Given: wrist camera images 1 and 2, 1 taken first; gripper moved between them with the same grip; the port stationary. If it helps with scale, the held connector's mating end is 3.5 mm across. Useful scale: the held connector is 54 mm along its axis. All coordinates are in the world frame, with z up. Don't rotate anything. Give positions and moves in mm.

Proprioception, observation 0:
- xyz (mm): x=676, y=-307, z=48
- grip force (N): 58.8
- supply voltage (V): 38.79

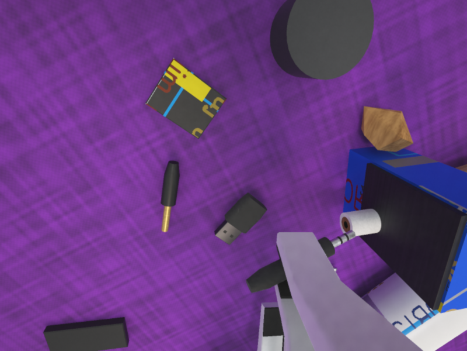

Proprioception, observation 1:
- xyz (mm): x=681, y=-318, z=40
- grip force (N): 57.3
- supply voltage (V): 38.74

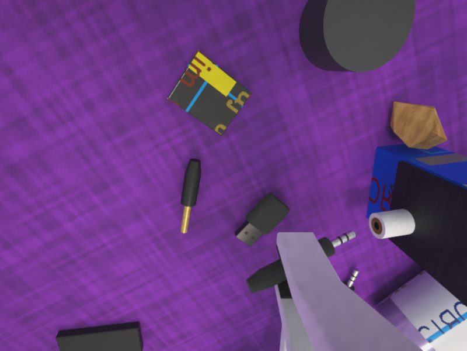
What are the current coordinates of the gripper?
x=681, y=-318, z=40
